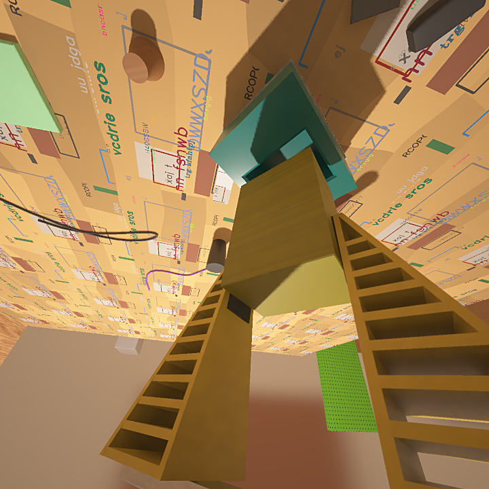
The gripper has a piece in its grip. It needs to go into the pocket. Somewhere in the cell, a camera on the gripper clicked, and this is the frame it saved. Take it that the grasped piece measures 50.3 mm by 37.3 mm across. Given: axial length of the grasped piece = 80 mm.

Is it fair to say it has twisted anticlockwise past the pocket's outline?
No

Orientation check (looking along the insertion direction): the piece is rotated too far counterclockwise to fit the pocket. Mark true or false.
False

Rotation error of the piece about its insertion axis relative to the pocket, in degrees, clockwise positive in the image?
+7

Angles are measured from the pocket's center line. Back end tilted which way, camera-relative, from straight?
Away from the camera.

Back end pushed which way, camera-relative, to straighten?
Toward the camera.

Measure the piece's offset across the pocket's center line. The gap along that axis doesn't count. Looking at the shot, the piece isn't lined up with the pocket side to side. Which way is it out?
Left

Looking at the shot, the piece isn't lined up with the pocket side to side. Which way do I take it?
Right

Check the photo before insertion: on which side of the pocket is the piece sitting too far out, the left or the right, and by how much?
The left, 1.4 mm

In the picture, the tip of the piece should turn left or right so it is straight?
right

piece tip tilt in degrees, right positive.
-2
